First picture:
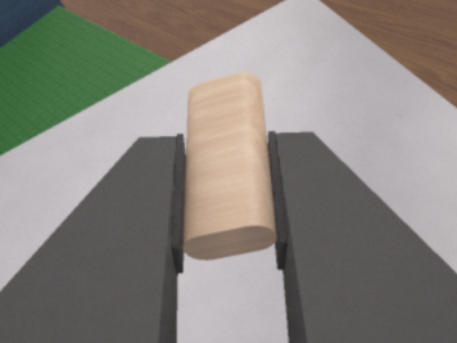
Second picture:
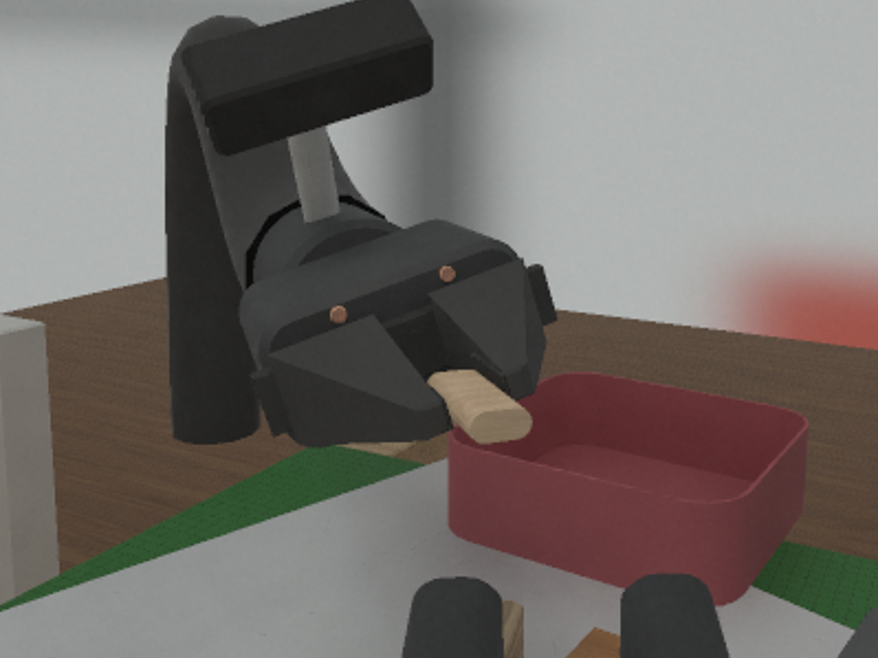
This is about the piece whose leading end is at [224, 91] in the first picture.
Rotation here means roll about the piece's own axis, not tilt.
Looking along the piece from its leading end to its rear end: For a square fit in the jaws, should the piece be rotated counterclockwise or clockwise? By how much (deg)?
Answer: counterclockwise, 17.0°
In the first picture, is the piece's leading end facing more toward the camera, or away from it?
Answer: away
